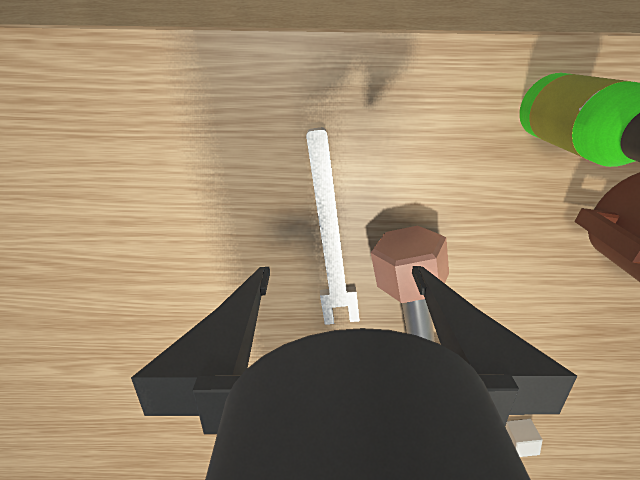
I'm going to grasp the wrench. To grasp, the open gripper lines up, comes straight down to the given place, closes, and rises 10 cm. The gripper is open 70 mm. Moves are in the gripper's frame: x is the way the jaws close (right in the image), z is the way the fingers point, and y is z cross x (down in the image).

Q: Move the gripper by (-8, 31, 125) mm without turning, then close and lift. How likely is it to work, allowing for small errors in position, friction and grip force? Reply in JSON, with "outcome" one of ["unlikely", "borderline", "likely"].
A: {"outcome": "likely"}

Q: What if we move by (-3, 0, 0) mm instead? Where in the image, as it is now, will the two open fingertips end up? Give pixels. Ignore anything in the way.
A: (264, 270) and (406, 269)

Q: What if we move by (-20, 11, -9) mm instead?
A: (229, 298) and (373, 297)

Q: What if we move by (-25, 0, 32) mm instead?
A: (232, 239) and (355, 238)

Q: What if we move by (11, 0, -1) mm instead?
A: (292, 270) and (434, 270)
